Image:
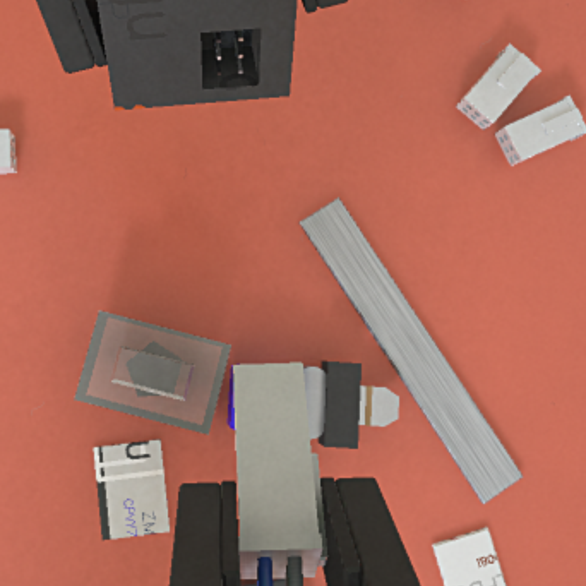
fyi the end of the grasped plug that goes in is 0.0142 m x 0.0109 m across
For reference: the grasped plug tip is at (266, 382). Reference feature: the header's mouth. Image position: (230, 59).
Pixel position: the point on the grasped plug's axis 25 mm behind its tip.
(277, 539)
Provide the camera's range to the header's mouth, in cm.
16.2 cm
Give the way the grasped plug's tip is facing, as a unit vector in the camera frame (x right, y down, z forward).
[-0.02, -0.81, 0.59]
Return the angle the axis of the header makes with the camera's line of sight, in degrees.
43°
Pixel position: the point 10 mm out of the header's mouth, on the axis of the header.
(236, 97)
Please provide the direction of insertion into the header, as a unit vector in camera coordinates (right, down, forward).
[-0.10, -0.80, 0.59]
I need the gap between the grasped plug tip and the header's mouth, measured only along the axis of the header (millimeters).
59.3 mm
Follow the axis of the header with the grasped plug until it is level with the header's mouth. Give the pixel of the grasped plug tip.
(228, 118)
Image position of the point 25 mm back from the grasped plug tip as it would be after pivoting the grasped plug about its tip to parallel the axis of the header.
(289, 538)
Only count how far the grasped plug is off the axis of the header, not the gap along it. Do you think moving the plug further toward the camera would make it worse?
No
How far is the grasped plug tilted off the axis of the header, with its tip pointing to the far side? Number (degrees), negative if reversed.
+1
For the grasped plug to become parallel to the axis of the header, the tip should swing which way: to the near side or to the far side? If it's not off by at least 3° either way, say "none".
none
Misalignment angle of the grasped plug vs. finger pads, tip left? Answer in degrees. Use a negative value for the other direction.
0
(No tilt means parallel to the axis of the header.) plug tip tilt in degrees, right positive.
4
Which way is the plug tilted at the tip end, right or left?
Right
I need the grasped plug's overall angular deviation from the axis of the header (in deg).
4°
